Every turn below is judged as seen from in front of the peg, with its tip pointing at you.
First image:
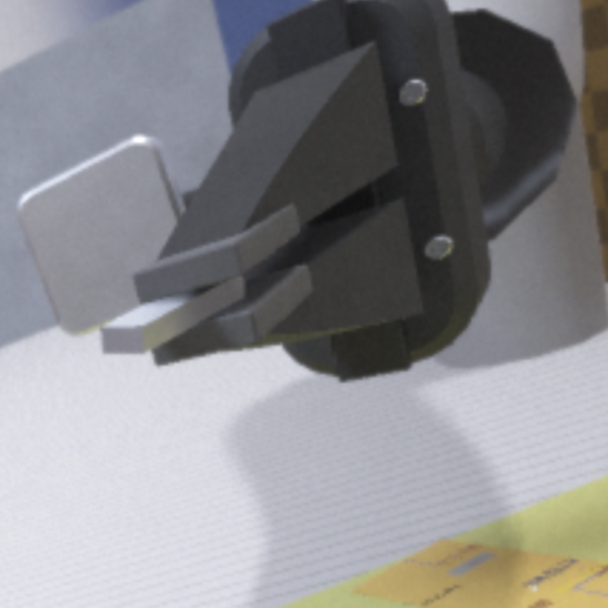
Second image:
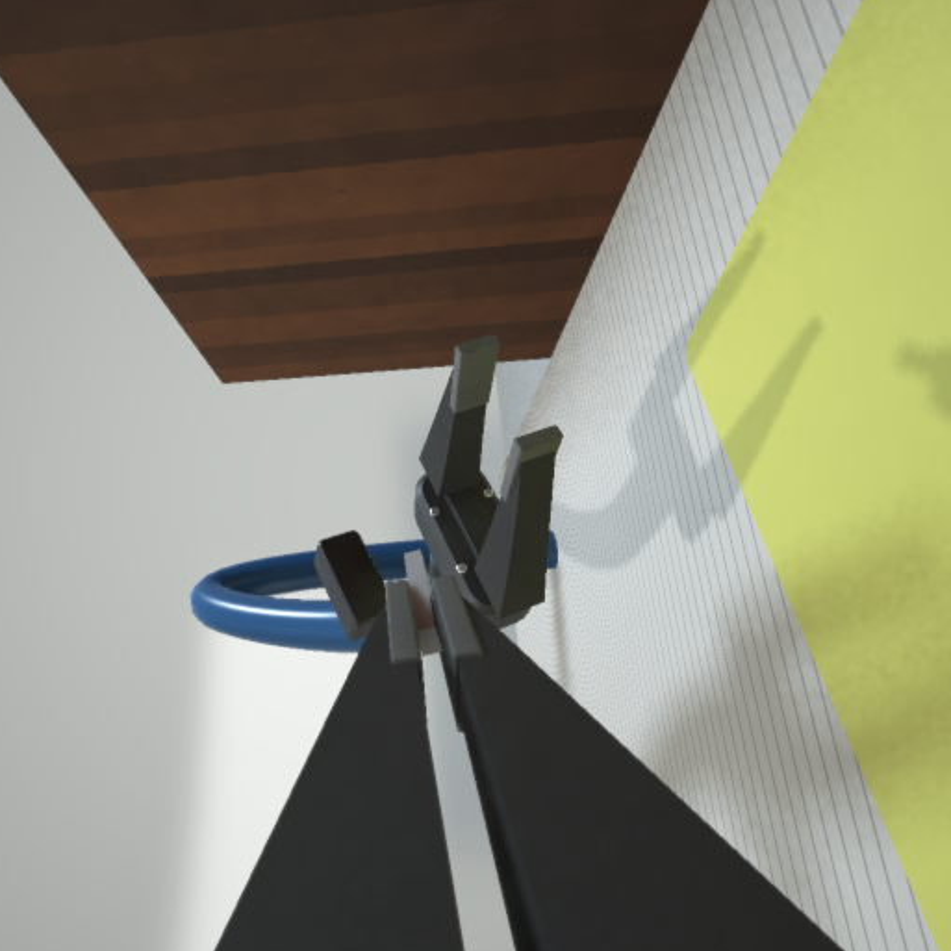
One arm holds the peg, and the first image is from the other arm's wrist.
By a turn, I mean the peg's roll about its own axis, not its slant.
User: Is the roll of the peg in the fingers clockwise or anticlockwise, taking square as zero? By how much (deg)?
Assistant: Clockwise, 10.5 deg
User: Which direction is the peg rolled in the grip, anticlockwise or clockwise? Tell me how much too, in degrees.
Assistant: Clockwise, 10.5 deg
